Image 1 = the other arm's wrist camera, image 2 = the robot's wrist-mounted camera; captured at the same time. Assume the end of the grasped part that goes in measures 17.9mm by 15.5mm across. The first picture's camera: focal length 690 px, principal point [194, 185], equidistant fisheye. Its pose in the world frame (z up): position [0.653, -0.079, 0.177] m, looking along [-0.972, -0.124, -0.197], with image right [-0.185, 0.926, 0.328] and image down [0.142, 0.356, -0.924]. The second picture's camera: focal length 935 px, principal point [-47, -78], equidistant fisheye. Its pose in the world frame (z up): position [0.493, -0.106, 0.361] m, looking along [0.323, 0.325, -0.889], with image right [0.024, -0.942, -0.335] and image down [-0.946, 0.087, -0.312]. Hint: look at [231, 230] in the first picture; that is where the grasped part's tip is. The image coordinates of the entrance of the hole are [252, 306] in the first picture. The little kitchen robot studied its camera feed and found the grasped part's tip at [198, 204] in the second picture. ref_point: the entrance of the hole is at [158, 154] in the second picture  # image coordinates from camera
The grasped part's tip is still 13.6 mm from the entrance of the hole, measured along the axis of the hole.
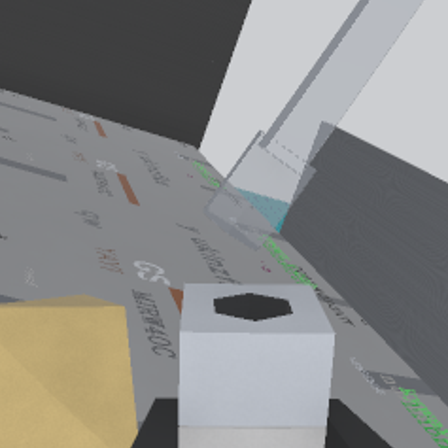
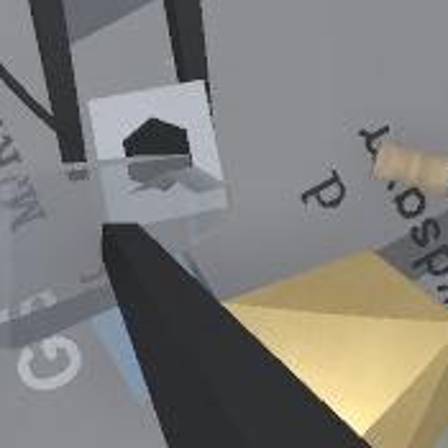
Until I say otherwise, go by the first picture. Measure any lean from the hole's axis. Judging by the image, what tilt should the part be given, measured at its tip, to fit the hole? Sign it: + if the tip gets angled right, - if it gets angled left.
34°
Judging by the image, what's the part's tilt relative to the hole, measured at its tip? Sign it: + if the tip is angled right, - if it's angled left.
-34°
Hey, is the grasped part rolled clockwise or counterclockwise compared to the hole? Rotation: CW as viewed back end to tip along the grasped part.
clockwise
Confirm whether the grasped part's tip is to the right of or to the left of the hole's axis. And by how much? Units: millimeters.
left, 5.3 mm
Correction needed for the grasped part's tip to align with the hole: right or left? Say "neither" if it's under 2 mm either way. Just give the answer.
right
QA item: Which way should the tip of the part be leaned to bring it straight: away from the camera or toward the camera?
The tip should be leaned 4° away from the camera.
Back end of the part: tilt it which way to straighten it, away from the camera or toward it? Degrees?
Toward the camera, 4°
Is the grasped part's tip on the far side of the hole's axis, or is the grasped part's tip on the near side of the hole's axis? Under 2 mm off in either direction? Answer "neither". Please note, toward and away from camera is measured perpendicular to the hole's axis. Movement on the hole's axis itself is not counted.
far side
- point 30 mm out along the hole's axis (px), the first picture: [257, 167]
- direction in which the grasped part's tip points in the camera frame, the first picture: [-0.58, 0.81, 0.11]
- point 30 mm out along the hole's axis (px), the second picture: [184, 141]
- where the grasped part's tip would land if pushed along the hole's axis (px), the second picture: [185, 206]
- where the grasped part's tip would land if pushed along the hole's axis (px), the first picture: [229, 286]
